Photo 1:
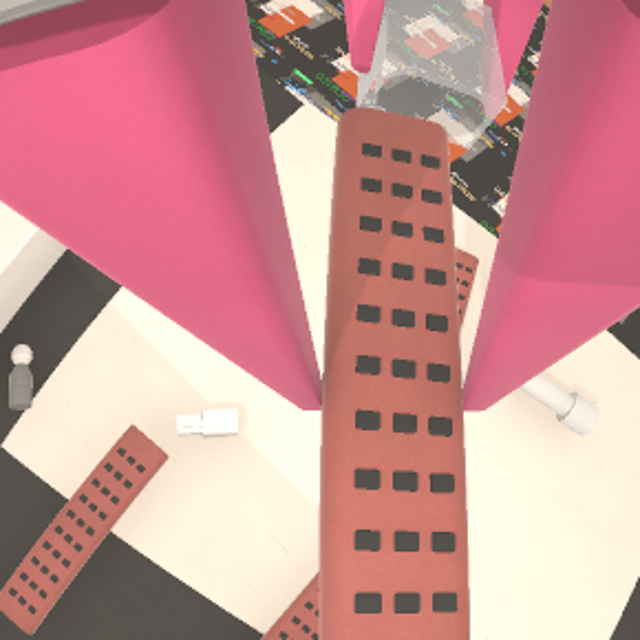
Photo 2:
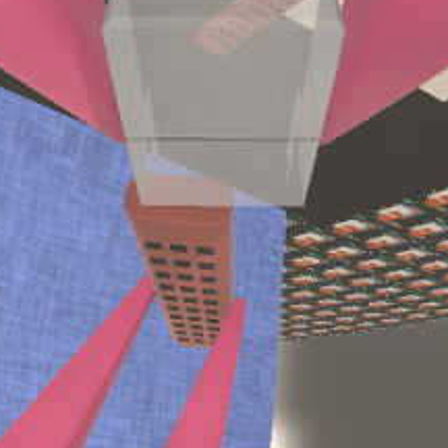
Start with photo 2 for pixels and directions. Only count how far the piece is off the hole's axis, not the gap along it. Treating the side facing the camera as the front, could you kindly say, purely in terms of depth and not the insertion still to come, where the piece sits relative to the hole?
Behind it

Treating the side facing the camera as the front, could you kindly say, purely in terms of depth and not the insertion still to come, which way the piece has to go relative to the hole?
Toward the front

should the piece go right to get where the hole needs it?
yes

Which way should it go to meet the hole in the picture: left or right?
Right

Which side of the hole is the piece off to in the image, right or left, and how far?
Left, 12 mm
